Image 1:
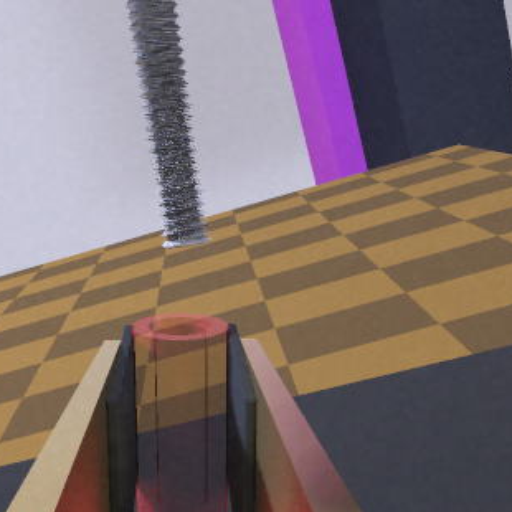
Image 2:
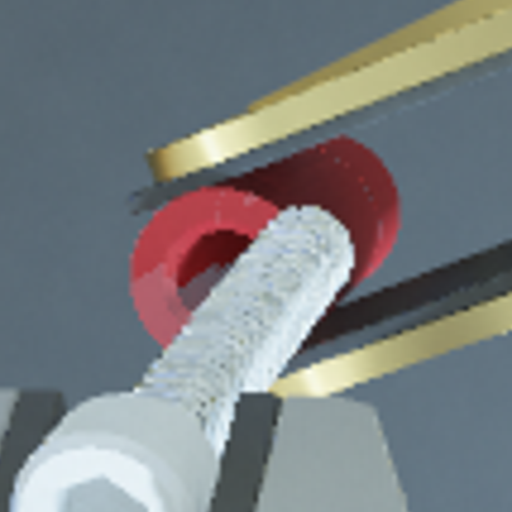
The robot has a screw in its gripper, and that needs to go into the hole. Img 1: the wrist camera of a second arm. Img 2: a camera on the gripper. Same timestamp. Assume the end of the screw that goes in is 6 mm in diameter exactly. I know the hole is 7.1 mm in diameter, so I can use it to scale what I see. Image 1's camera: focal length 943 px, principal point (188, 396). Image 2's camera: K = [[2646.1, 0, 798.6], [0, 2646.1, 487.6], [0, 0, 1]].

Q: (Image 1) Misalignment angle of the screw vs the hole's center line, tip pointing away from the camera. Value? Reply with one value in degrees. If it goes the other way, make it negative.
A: -7
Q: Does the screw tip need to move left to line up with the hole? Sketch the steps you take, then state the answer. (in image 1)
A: Tip at (187, 244), hole at (180, 326)
Gap along the axis ≈ 12.9 mm
Pushed straight in, it lands at (187, 346)
Its miss has a component of 7.3 px right
Scale that way ≈ 7.68 px/mm
Offset = 7.3 / 7.68 = 1.0 mm
So: Yes
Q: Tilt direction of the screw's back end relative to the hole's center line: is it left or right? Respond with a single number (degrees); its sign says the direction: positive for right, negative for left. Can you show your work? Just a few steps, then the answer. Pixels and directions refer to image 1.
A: Tip at (187, 244)
20 mm back along its center line: (161, 72)
If it were straight, that would be at (185, 69)
The difference has a component of 24.1 px left
At about 8.72 px/mm, that's 24.1 / 8.72 = 2.8 mm
Its back end leans asin(2.8 / 20) = 8° that way, so its tip points right
So: -8
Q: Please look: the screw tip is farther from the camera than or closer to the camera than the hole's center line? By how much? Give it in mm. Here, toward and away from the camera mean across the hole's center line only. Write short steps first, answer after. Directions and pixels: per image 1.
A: Image 1: tip at (187, 244), hole at (180, 326)
Image 2: tip at (309, 248), hole at (224, 282)
Let g be the gap along the axis, d the offset away from image 1's camera, and s the offset to the right in image 1
s ≈ 0.9 mm
In image 1 it looks 9.8 mm out along the axis: 0.96 g + 0.28 d = 9.8
In image 2 it looks -5.6 mm out along the axis: 0.26 g + 0.93 d - 0.24 s = -5.6
Solving: g = 13.0 mm, d = -9.4 mm
So: Closer, 9.4 mm
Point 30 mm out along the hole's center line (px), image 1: (177, 92)
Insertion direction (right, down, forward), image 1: [0.01, 0.94, 0.35]
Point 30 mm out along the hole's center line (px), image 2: (113, 363)
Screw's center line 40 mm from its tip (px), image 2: (120, 497)
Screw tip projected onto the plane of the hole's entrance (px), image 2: (343, 221)
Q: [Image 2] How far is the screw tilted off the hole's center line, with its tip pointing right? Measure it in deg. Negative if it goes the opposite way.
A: 4
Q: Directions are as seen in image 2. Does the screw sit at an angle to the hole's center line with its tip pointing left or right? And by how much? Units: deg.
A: Right, 4°
